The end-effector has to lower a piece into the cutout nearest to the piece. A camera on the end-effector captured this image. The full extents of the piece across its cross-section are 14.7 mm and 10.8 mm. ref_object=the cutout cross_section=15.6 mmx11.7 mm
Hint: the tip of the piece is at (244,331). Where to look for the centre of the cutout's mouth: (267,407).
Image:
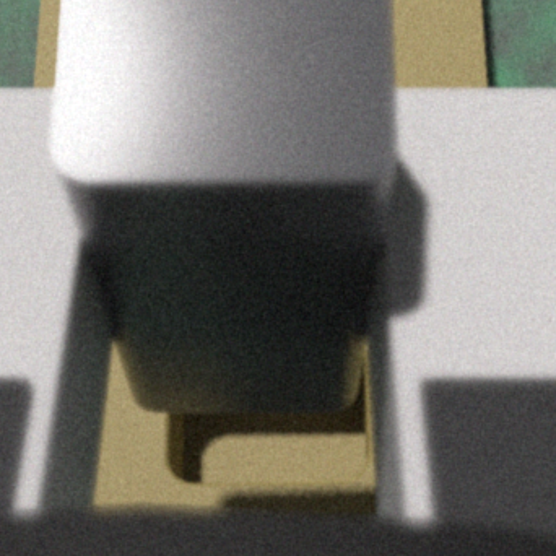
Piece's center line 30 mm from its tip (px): (231,141)
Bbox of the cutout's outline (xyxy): [166, 335, 368, 483]
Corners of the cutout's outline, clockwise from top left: (171,338), (364,335), (368,480), (166,483)
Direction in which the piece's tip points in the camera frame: [0.00, 0.42, 0.91]
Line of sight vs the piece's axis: 18°
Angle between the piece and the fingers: 63°

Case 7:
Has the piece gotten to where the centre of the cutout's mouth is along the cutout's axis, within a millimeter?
No
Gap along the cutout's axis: 22.1 mm
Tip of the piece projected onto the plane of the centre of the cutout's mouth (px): (263,426)

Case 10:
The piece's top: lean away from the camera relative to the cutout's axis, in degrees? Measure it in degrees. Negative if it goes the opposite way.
-2

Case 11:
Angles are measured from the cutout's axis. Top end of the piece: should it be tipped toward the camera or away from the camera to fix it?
away

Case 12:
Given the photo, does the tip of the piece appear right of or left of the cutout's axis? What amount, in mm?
Left, 0.6 mm

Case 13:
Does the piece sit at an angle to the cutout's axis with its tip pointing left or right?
Left

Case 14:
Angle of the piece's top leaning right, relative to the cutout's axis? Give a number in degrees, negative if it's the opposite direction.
+2

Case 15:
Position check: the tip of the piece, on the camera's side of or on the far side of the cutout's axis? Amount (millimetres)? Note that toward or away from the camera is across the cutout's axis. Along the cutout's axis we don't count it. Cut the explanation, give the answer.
Camera's side, 1.4 mm
